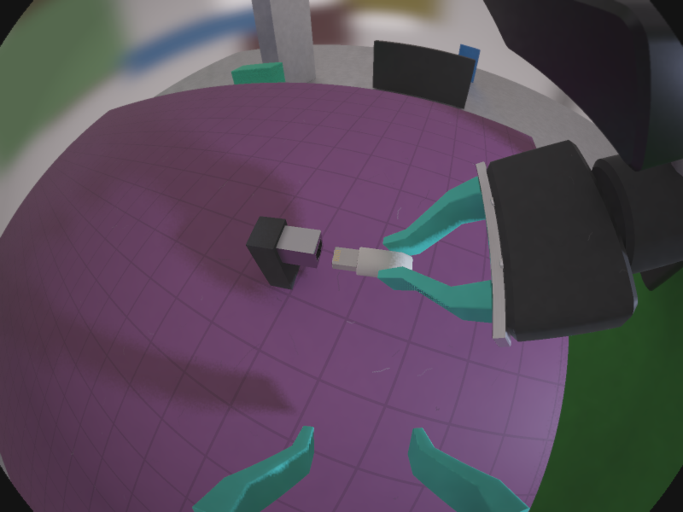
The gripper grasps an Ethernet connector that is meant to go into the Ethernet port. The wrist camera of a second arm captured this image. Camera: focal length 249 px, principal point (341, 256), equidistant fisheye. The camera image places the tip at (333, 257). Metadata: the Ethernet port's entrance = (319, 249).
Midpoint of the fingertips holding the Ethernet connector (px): (389, 263)
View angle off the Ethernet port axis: 77.1 degrees
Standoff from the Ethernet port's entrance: 9.5 mm
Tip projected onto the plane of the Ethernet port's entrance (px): (318, 255)

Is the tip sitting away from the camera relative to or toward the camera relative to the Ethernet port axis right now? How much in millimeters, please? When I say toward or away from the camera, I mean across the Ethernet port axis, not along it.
Unclear from this view: probably between 0.0 mm and 12.0 mm away. I'd look again from closer, or from another side.

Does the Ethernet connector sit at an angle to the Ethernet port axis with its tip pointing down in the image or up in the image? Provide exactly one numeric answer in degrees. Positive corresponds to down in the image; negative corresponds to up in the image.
1.5

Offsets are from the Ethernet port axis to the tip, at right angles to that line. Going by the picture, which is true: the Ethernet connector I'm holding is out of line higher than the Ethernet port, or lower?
lower

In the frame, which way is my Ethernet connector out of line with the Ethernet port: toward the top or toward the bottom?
bottom
